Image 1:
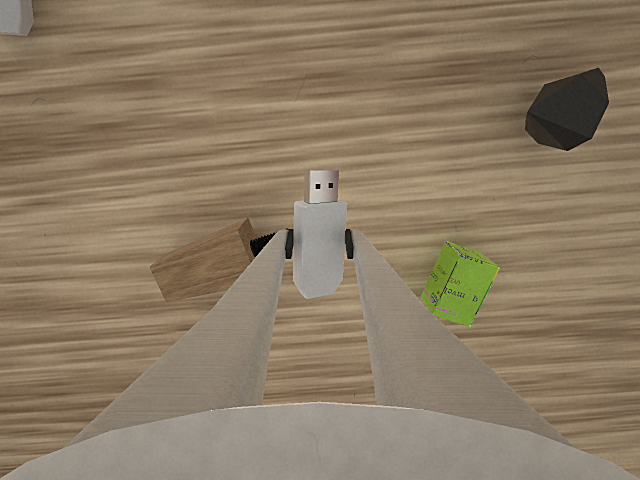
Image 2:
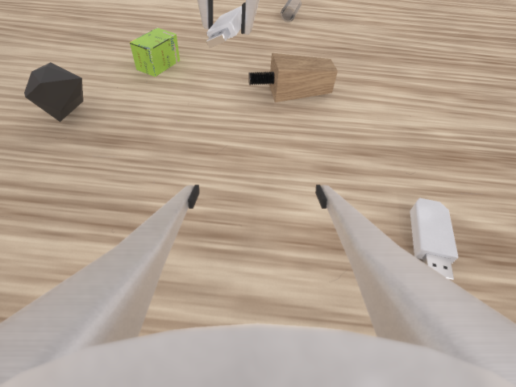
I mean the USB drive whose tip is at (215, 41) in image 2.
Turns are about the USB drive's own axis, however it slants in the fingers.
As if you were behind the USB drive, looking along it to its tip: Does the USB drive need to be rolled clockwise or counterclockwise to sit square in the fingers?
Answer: counterclockwise
